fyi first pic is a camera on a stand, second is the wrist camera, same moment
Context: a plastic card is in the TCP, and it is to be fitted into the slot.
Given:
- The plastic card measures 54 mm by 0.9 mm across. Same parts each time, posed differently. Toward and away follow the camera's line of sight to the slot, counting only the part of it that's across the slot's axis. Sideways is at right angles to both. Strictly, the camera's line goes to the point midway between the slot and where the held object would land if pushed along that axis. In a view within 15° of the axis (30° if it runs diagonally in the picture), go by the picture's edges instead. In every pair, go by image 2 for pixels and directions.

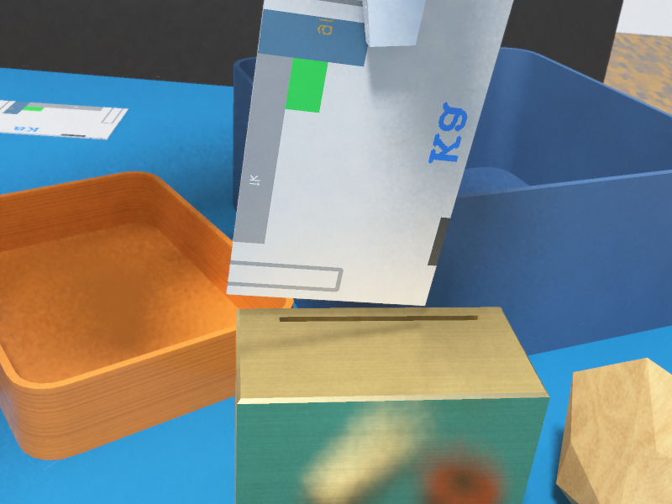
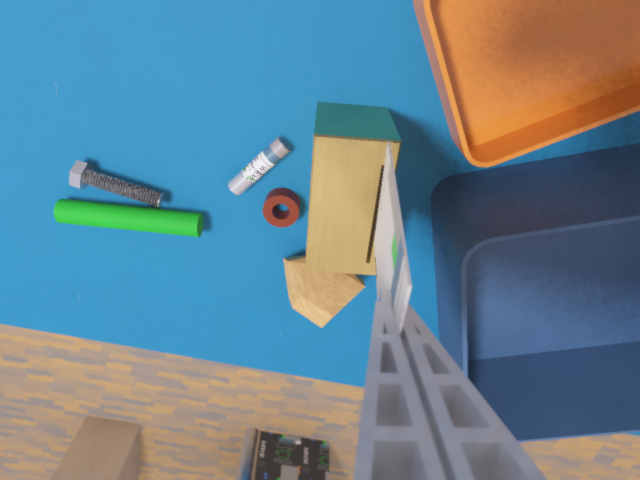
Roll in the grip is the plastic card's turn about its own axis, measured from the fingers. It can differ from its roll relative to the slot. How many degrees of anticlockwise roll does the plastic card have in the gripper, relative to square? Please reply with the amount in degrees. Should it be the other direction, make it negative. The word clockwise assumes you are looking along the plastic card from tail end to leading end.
1
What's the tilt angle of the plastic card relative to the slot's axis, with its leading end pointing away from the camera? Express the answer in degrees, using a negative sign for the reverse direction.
-5
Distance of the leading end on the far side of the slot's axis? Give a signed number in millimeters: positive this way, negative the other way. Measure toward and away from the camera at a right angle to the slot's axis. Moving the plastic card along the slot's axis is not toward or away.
-14.1
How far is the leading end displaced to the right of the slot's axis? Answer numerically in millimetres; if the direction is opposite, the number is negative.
4.8
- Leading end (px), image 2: (381, 196)

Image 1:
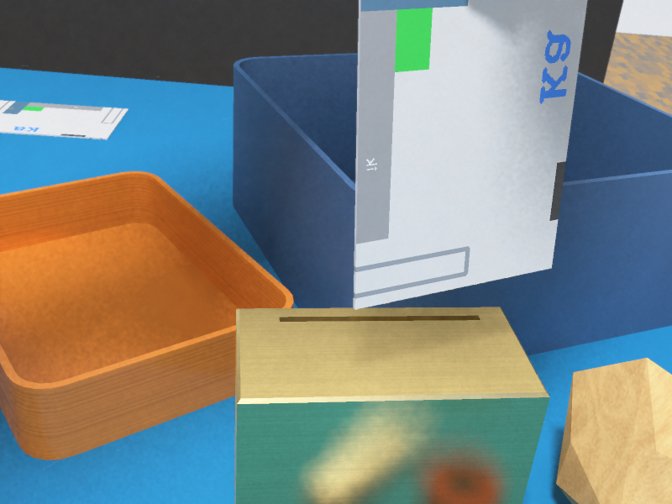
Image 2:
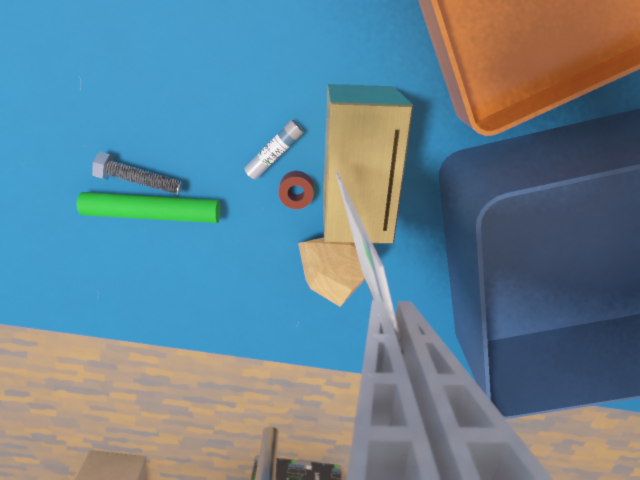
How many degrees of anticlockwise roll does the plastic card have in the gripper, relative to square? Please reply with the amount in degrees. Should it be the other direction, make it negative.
17
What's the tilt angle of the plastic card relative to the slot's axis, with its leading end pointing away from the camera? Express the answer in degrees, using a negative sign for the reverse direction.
1
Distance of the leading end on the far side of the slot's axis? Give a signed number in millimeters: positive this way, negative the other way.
4.2
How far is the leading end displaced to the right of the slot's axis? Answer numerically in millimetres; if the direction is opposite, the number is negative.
-24.6
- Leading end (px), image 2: (350, 223)

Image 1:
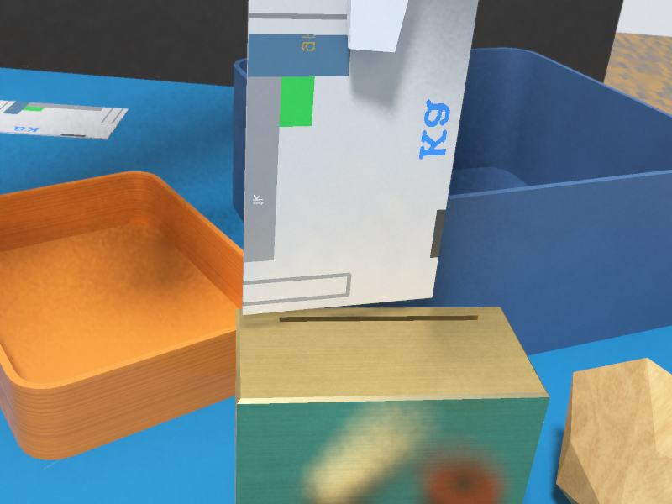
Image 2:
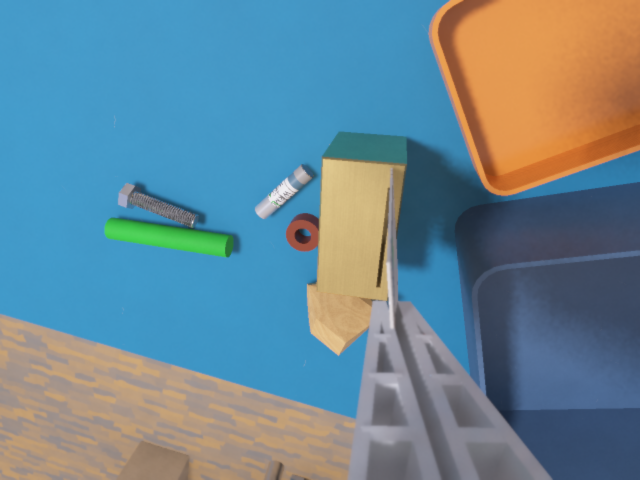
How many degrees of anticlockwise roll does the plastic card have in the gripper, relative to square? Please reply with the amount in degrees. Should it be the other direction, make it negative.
9
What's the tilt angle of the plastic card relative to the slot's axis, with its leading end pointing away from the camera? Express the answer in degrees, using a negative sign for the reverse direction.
0
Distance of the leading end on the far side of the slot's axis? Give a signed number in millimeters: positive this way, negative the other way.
-10.7
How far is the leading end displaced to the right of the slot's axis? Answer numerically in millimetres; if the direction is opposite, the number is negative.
4.4
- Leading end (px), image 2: (394, 222)

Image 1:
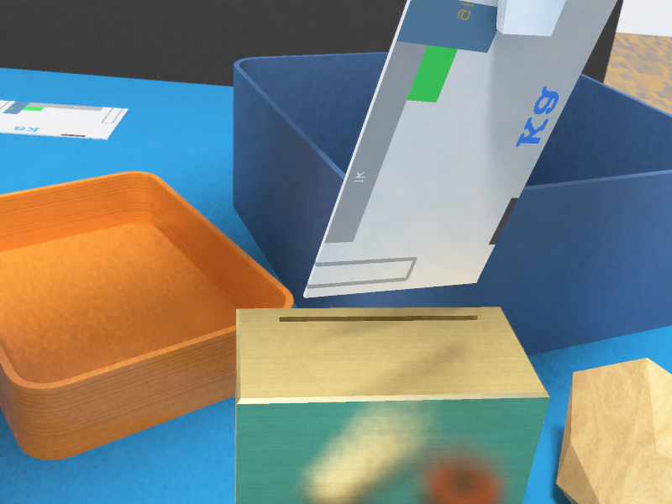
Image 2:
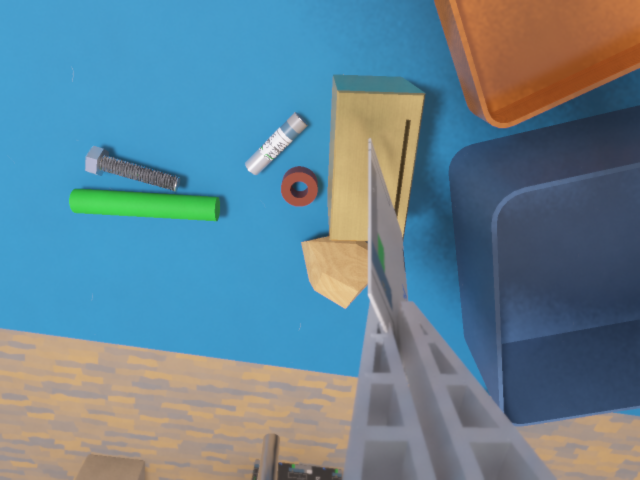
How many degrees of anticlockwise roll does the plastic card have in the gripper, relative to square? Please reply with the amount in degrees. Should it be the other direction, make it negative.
23
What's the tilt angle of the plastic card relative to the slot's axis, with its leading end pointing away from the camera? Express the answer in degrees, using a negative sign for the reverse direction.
-8
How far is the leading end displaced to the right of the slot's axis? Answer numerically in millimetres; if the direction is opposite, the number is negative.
-8.1
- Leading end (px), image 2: (386, 190)

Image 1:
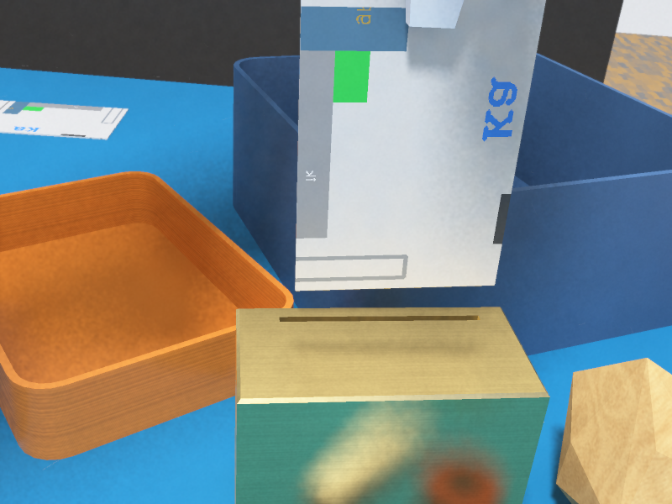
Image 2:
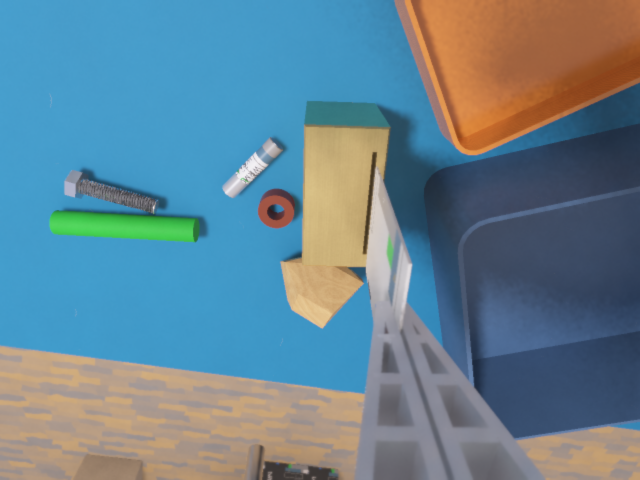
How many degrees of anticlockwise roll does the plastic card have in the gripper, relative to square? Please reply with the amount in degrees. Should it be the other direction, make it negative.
0
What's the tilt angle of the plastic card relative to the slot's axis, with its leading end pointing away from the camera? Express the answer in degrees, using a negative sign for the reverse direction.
2
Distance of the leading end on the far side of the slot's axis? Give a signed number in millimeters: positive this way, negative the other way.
3.0
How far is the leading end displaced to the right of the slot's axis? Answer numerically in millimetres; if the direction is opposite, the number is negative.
-0.8
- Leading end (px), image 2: (371, 221)

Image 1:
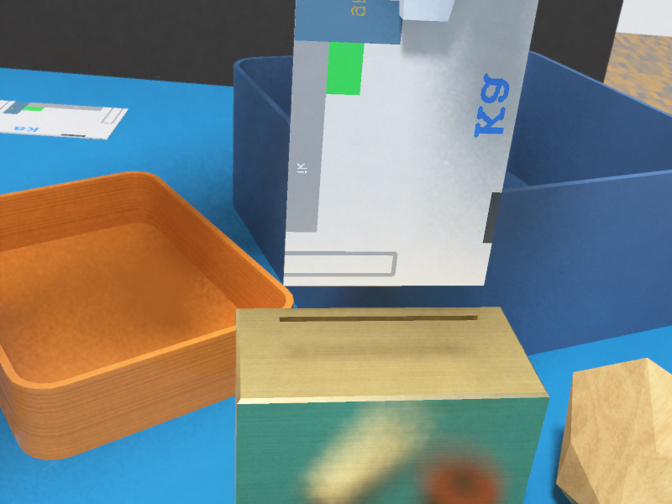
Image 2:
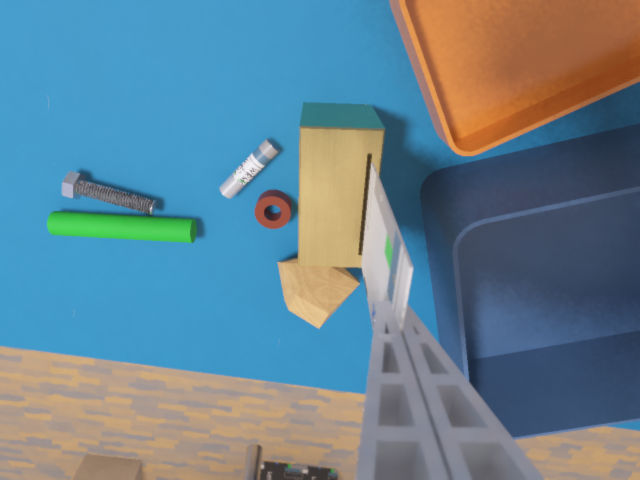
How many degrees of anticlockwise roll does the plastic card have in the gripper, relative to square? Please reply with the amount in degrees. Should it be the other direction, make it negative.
0
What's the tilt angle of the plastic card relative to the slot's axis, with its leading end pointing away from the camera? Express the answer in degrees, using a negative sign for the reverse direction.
0
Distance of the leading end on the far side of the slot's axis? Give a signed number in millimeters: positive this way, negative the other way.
0.0
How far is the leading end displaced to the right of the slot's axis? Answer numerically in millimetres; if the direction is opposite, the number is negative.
0.0
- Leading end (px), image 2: (366, 217)
